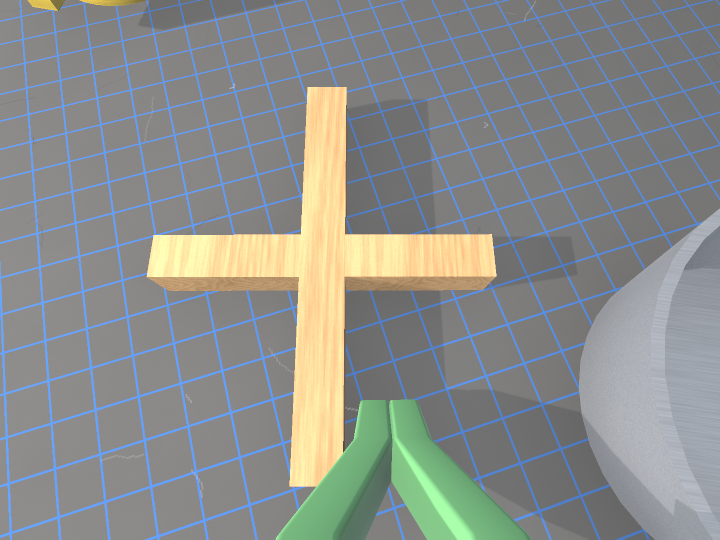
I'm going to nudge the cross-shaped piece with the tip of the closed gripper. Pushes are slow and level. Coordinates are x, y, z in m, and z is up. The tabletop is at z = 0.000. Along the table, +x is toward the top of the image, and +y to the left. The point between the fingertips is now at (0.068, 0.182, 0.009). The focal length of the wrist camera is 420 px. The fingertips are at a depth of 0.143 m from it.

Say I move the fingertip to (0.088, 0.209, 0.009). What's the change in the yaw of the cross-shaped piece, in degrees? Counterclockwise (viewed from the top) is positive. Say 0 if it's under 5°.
-17

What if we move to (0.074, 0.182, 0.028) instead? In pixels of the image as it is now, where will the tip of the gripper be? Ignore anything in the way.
(392, 403)
